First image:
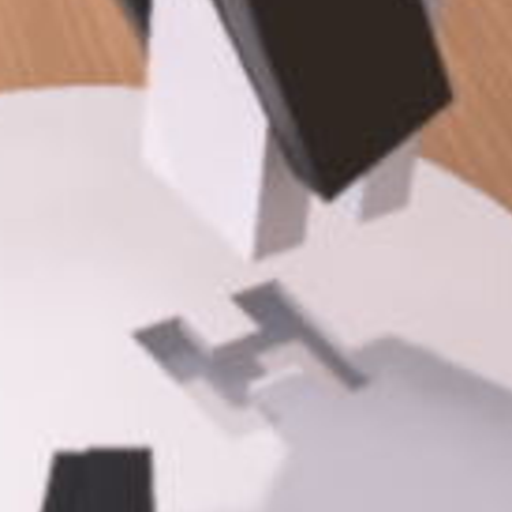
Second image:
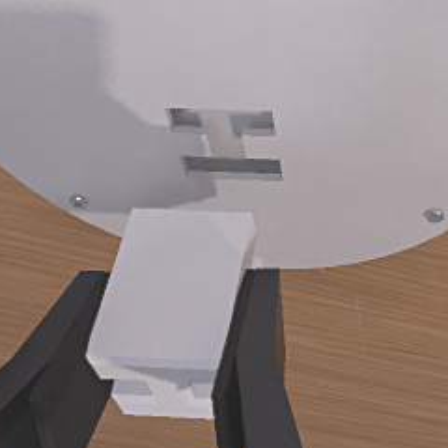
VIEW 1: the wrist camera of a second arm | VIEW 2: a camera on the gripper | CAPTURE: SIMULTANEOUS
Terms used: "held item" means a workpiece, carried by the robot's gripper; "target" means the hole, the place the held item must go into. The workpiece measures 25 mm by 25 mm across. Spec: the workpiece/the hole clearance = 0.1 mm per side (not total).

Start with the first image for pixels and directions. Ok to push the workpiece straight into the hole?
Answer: Yes. It's lined up and straight, so guide it straight in.
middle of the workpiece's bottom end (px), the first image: (273, 190)
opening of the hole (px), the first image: (254, 356)
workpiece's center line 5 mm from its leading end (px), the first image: (277, 158)
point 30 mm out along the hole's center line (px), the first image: (275, 179)
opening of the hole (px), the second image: (226, 146)
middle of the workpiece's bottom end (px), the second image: (204, 241)
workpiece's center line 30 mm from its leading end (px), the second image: (173, 366)
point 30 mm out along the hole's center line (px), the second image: (202, 247)
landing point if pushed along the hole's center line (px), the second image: (226, 146)
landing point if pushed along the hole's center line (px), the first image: (254, 355)
